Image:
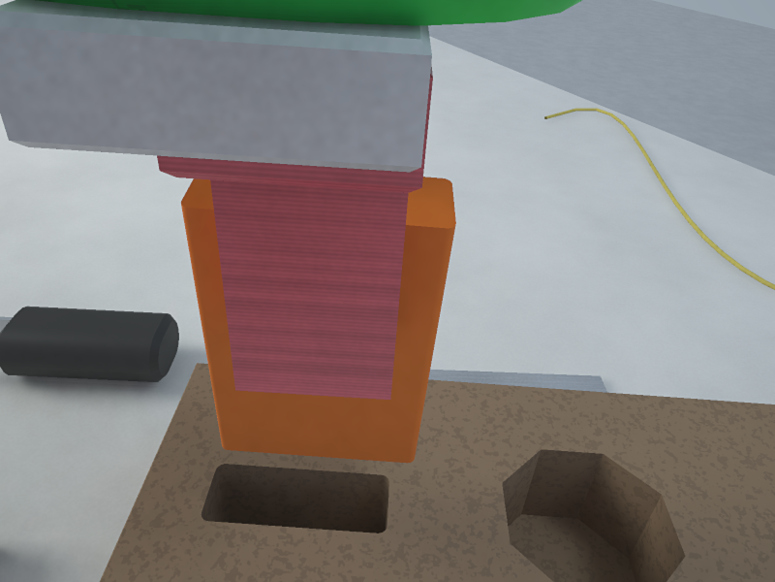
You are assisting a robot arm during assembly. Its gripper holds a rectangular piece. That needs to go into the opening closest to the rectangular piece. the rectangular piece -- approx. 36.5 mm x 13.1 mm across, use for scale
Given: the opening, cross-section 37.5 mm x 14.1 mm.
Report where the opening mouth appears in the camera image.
(298, 496)
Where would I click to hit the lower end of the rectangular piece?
(321, 428)
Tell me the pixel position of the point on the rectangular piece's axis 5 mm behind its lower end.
(322, 411)
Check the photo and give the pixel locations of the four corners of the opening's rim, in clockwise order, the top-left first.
(217, 463), (389, 475), (386, 534), (198, 520)
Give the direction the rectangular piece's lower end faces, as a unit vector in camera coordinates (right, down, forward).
[-0.07, 0.76, 0.64]
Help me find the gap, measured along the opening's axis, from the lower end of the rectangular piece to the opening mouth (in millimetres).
18 mm
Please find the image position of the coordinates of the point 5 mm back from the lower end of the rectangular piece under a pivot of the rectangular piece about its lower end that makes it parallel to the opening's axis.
(321, 410)
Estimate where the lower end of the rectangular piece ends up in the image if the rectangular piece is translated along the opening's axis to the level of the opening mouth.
(322, 485)
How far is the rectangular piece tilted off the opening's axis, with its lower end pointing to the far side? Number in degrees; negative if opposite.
5
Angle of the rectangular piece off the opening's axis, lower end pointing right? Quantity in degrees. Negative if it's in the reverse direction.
0
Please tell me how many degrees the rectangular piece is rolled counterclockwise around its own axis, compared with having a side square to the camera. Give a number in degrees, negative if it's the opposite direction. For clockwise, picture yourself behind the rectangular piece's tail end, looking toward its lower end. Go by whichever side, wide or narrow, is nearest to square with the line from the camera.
-6
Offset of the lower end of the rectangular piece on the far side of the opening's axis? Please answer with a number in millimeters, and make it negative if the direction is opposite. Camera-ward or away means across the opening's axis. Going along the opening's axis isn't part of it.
2
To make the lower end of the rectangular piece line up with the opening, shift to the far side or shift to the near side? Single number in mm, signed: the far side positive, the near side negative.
-2
